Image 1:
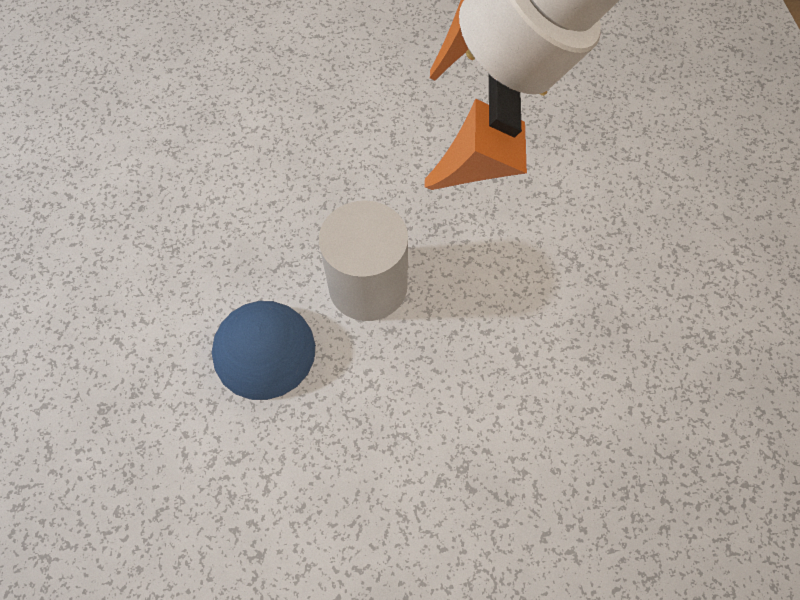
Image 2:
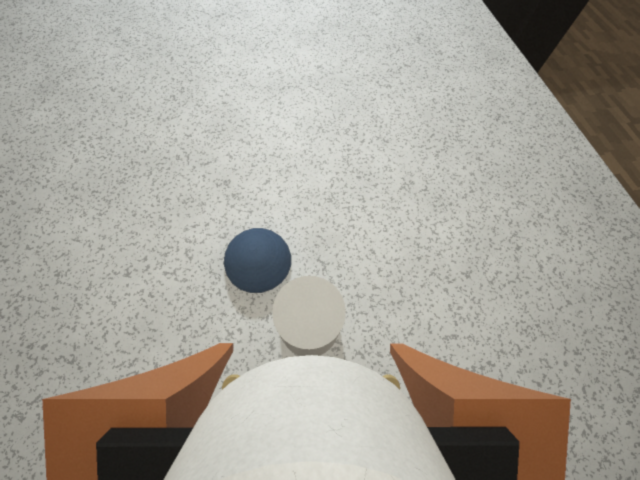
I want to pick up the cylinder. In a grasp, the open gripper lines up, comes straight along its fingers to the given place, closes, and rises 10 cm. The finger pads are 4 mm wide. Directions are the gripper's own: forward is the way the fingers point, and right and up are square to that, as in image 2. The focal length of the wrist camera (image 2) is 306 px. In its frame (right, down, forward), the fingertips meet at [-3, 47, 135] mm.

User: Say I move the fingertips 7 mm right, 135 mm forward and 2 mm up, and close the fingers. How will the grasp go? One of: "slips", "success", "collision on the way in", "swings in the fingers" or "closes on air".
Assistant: slips

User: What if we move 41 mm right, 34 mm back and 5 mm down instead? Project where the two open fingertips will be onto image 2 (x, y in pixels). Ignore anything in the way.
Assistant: [329, 404] and [534, 404]
